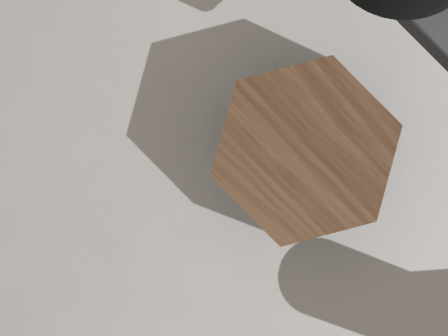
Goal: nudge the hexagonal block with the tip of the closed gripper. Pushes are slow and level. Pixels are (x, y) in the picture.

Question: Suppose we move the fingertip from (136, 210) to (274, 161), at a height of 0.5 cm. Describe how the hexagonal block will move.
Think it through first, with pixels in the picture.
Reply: In the picture, it goes mostly right.
The center of mass is at (306, 149).
The push's line passes through the center of mass.
Pushing right, through the center of mass, slides it with almost no turn.
Answer: It slides along with almost no turn.
